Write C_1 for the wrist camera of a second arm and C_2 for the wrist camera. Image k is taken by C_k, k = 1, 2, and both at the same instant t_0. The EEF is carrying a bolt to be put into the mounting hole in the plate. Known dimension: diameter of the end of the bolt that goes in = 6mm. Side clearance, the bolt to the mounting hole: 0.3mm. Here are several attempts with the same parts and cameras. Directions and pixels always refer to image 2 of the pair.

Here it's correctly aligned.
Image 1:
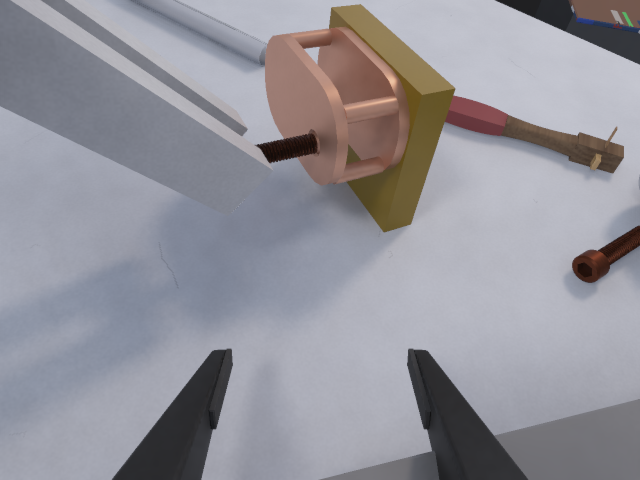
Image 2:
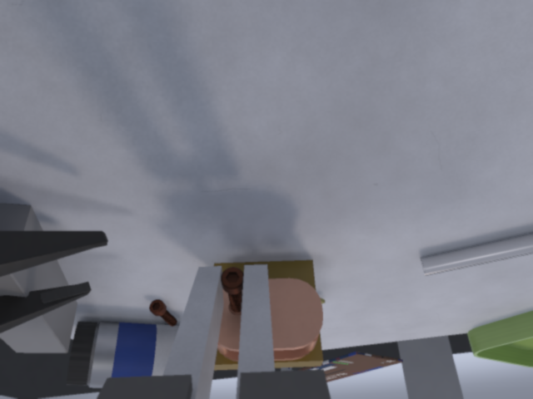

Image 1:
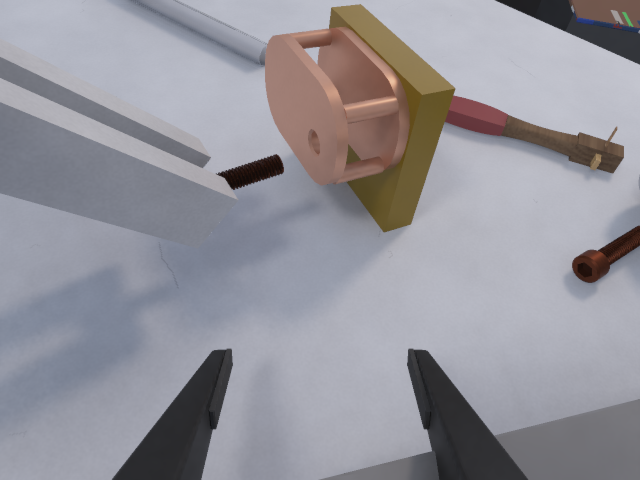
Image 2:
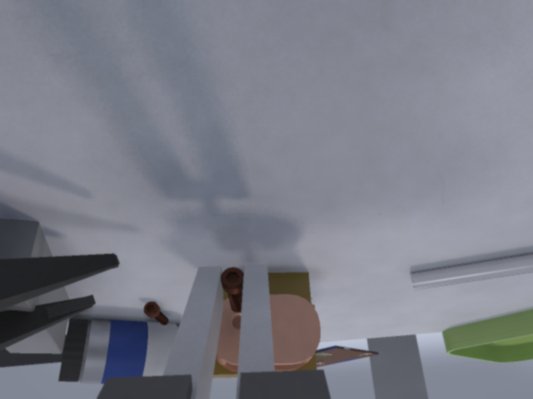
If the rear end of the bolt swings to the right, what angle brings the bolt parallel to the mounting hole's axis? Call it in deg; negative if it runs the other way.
4.1
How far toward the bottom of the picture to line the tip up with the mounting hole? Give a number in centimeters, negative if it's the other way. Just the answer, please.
0.40

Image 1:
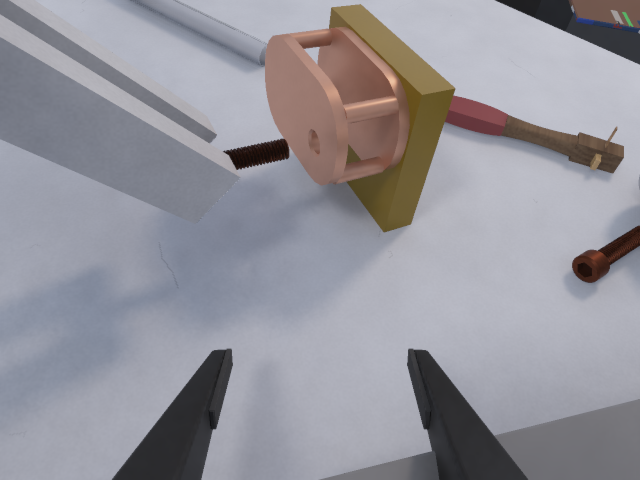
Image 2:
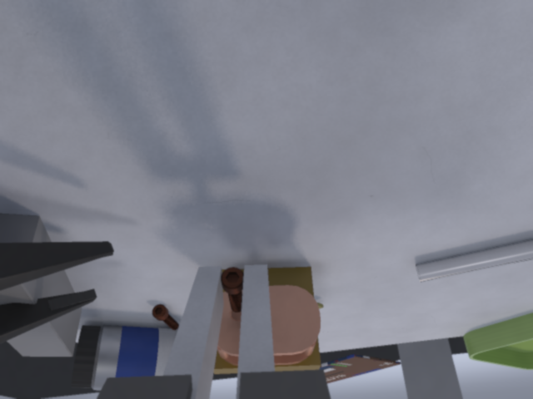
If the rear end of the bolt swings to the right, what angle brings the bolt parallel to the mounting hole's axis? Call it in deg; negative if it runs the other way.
0.0
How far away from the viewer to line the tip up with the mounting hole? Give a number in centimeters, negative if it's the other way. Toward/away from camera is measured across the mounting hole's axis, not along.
0.00

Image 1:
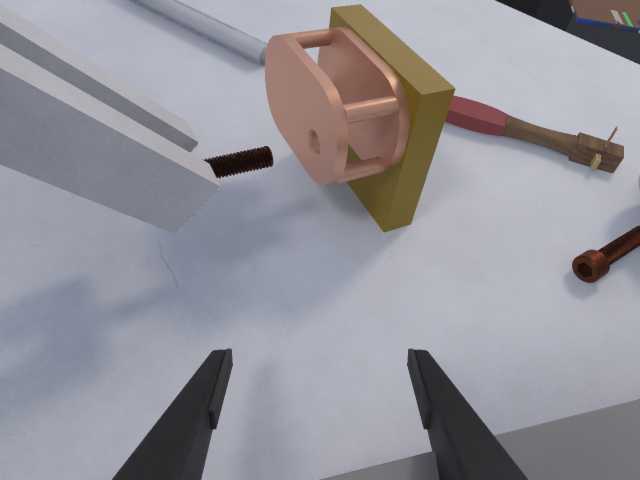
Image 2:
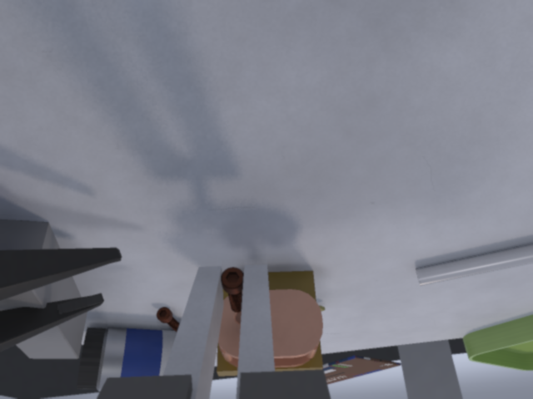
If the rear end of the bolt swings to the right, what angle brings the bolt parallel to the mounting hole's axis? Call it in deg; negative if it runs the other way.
0.0

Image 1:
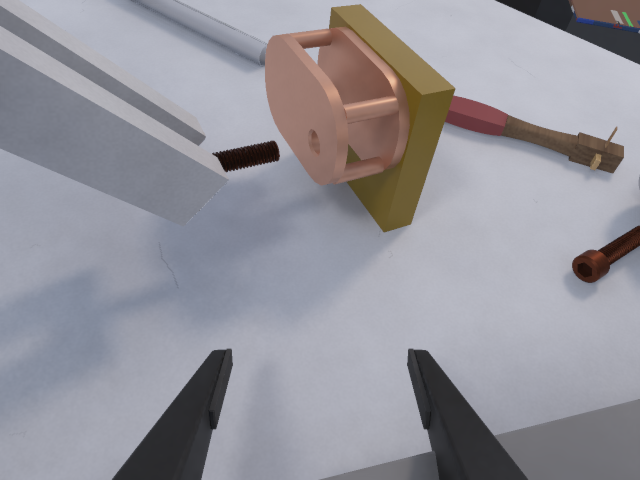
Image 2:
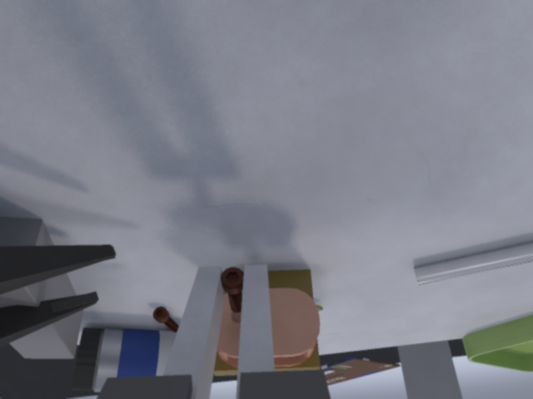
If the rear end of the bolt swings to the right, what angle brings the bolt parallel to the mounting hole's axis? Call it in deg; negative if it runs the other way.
-0.2
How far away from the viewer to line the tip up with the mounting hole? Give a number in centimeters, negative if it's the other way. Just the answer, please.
0.01
